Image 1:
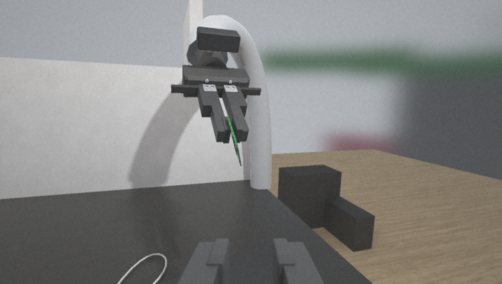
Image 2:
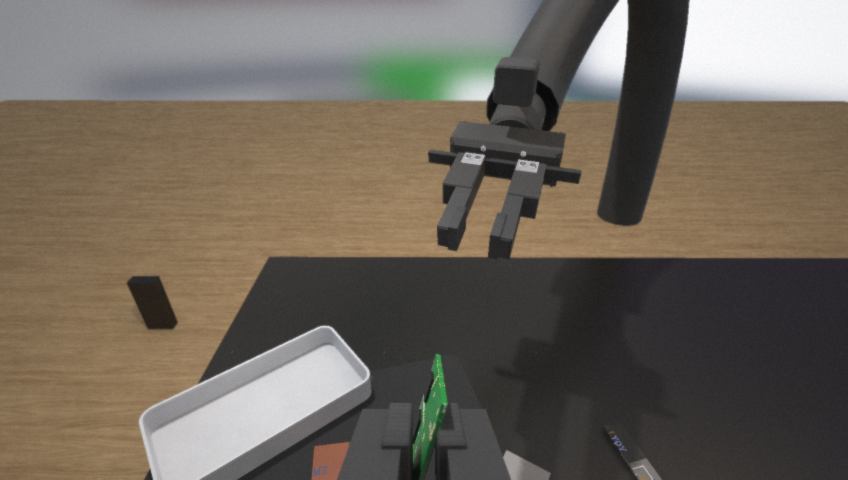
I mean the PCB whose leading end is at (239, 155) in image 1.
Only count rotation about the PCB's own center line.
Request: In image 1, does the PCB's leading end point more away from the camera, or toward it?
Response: toward

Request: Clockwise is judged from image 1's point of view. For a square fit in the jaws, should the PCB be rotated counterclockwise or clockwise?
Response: clockwise

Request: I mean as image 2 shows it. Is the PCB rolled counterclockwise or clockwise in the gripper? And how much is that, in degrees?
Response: clockwise, 17°

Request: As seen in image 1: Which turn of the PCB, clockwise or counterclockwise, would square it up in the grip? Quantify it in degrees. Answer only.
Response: clockwise, 17°
